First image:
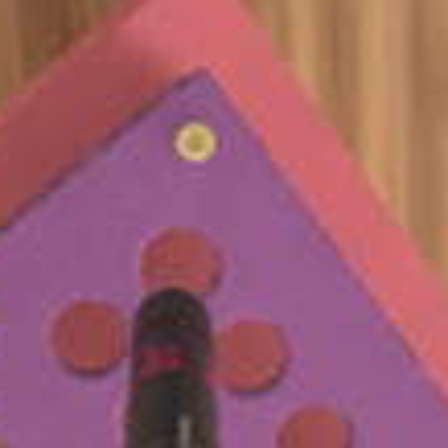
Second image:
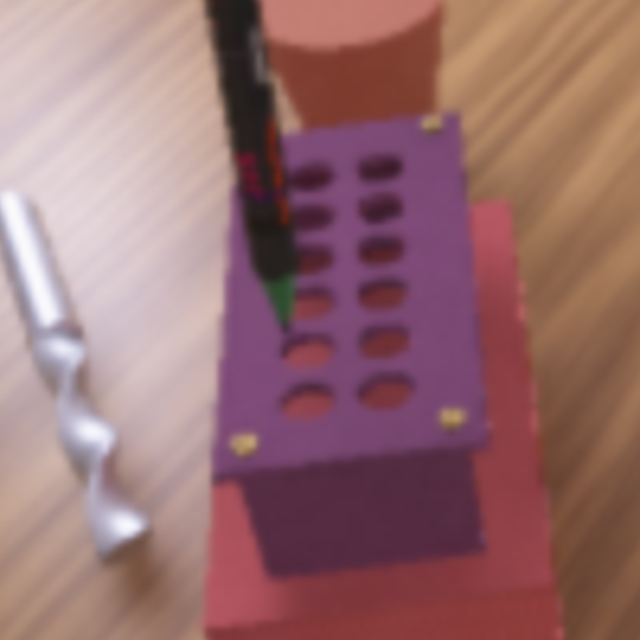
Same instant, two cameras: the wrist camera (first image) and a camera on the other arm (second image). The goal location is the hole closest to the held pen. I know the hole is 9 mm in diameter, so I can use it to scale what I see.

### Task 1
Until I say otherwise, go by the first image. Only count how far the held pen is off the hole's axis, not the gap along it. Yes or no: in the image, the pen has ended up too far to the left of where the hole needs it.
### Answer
Yes
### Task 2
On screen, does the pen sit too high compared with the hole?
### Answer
Yes
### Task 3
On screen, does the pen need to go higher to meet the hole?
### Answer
No
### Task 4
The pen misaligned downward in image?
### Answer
No
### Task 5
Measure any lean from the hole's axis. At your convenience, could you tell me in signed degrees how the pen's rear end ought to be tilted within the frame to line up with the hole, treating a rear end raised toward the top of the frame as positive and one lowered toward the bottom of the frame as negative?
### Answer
+4°
